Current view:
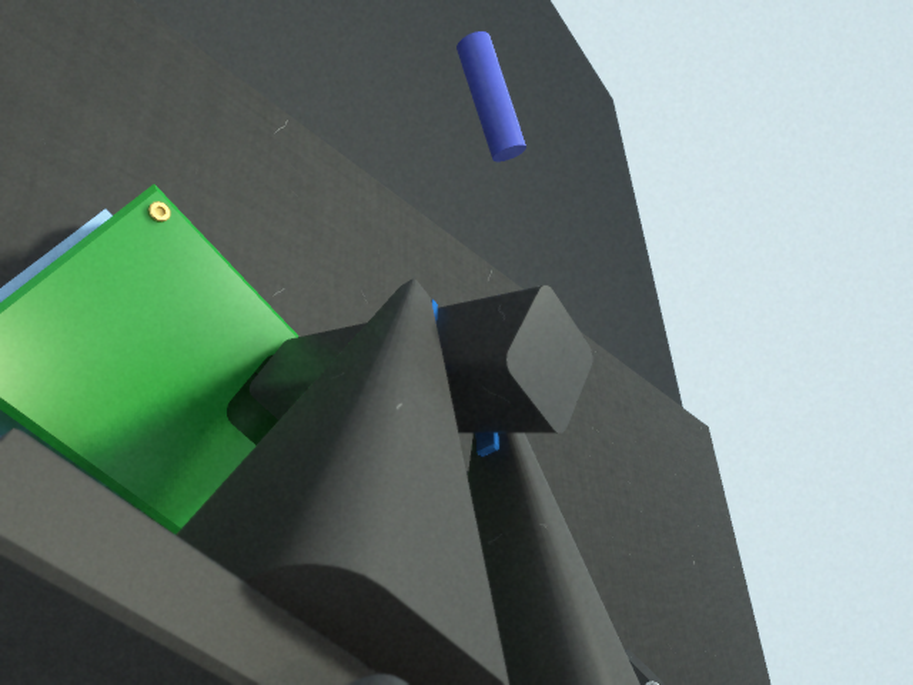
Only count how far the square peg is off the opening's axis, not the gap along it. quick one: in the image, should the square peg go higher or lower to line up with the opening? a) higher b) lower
b

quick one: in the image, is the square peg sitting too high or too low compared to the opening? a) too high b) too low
a

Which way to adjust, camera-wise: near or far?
Near.

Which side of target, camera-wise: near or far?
Far.
